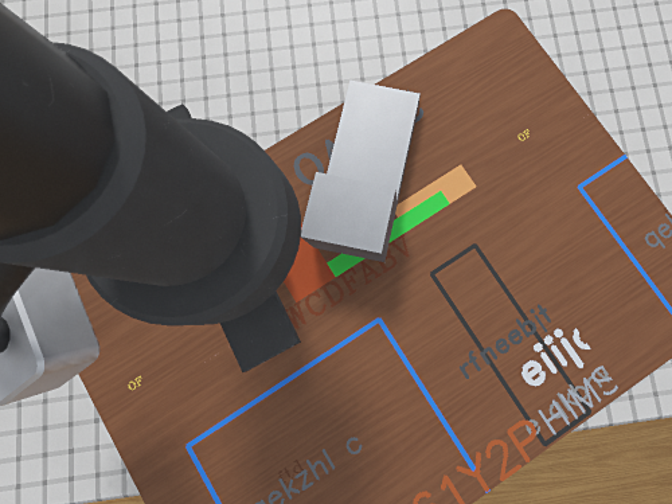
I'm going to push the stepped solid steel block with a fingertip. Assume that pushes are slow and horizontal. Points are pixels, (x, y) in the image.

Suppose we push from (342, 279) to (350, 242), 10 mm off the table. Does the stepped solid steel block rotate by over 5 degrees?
No.
